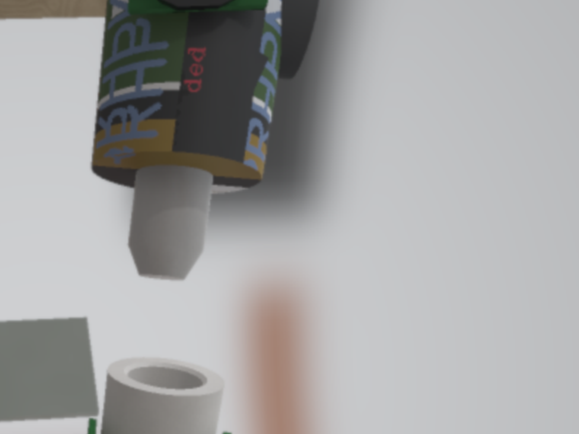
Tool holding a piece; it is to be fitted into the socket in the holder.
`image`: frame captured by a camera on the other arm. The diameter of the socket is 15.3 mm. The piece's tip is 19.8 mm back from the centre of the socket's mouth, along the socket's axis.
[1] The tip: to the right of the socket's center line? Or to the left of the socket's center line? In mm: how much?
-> 3.2 mm left

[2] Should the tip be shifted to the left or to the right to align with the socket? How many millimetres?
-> 3.2 mm right

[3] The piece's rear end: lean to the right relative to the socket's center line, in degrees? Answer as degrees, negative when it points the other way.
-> -0.5

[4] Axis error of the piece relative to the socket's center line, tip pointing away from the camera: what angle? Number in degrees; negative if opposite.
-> -13.9

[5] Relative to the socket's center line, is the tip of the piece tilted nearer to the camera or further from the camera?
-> nearer

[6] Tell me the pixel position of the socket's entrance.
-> [165, 374]

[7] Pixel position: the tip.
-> [161, 277]

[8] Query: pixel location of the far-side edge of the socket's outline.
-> [166, 364]

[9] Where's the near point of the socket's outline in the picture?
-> [164, 386]

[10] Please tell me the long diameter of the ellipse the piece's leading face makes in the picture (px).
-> 46

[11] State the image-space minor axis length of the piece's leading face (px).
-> 4

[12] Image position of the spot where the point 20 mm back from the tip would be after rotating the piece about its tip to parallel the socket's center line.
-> [175, 168]

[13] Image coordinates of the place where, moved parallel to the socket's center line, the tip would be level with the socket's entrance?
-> [149, 374]

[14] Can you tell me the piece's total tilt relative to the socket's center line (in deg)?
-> 13.9
